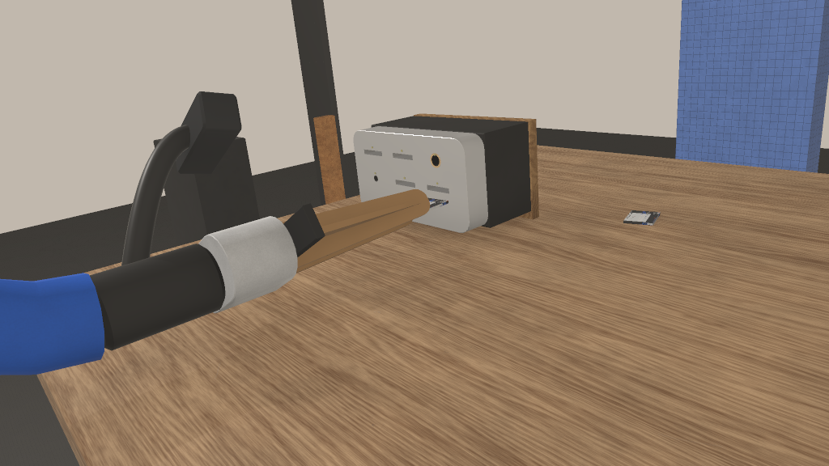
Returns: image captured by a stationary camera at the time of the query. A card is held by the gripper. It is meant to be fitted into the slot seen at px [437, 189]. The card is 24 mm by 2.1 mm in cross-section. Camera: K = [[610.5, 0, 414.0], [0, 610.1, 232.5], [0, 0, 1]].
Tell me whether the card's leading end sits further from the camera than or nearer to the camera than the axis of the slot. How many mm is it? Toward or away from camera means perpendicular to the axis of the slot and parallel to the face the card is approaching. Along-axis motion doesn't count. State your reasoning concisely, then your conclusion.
Leading end at x=436, y=200, slot at x=437, y=189
Gap along the axis ≈ 25.0 mm
Pushed straight in, it lands at x=458, y=192
Its miss has a component of 18.5 px nearer to the camera
Scale that way ≈ 0.82 px/mm
Offset = 18.5 / 0.82 = 22.6 mm
Answer: Nearer, 22.6 mm

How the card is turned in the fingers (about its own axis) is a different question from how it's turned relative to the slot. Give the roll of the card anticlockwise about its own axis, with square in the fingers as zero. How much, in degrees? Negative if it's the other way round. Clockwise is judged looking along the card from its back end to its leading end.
-31

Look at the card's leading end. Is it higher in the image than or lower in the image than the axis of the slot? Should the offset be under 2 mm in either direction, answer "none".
Lower

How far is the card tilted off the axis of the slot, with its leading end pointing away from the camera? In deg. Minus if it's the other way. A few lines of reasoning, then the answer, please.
If it were straight, the card would be seen about 49° from end-on
It's seen about 42° from end-on
Its back end leans 49 - 42 = 7° nearer to the camera, so its leading end points further from the camera
Answer: +7
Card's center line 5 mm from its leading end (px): x=432, y=201
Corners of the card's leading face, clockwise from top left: x=424, y=197, x=448, y=200, x=448, y=203, x=424, y=199
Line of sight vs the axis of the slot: 48 degrees
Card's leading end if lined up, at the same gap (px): x=415, y=196
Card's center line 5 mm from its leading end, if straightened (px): x=431, y=201
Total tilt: 7 degrees
